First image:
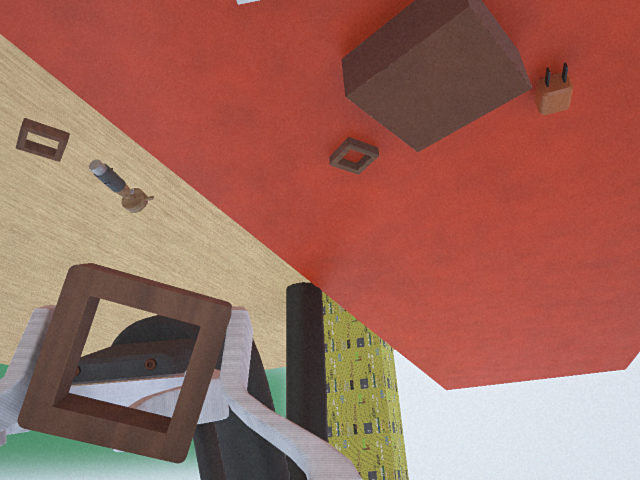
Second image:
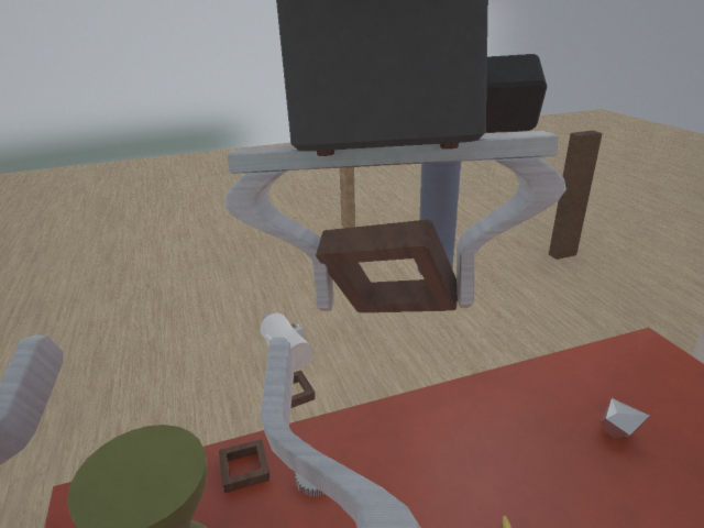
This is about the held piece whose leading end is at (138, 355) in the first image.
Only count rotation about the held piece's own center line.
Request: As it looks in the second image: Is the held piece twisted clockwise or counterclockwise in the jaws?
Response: counterclockwise
